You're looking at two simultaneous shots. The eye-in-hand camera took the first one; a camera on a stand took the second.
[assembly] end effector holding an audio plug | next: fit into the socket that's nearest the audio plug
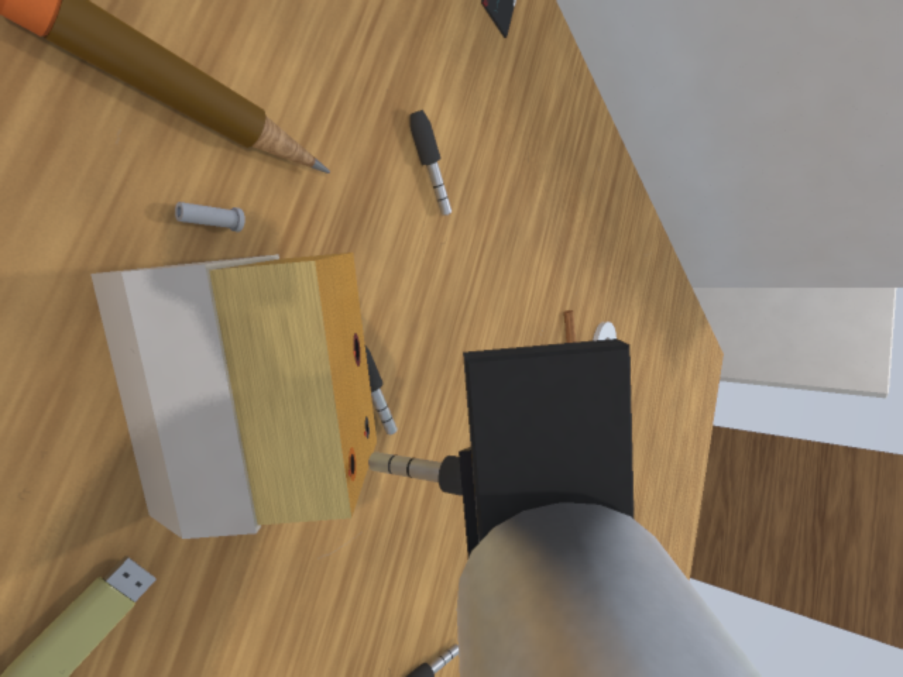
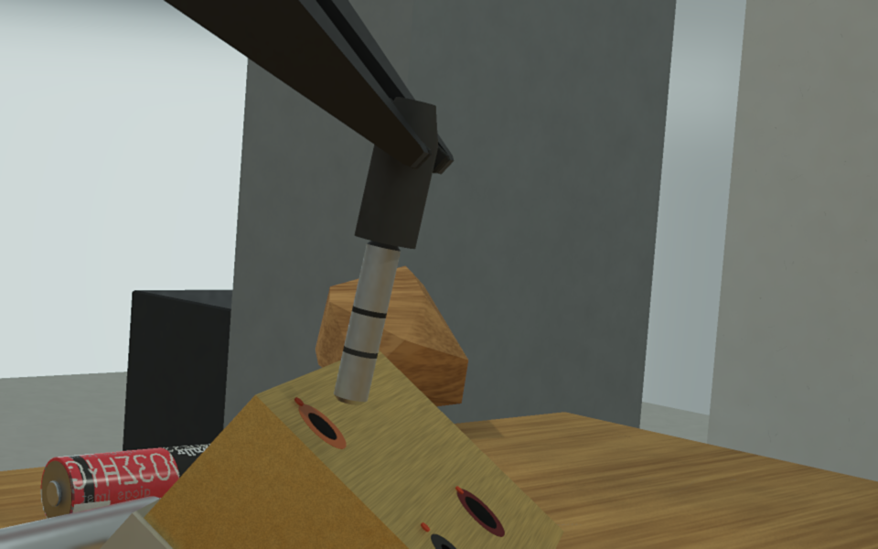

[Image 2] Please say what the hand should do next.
Swing the audio plug's rear end 30° right and 5° closer to the camera, pivoting on its tip. Shift the audio plug 1 mm left. Then slide it straight in.
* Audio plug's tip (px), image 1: (372, 460)
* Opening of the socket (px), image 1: (352, 464)
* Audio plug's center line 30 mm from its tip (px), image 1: (447, 473)
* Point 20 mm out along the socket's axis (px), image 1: (410, 459)
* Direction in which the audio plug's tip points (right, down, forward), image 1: [-0.85, -0.01, 0.53]
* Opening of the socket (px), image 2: (322, 426)
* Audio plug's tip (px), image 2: (349, 402)
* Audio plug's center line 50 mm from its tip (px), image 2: (408, 134)
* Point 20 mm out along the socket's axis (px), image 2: (394, 348)
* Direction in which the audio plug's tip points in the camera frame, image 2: [-0.22, 0.97, 0.07]
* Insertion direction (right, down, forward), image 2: [-0.67, 0.72, 0.18]
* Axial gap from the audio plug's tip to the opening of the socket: 7 mm
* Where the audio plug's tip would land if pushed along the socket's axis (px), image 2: (325, 428)
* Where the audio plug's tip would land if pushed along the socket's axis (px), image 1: (352, 462)
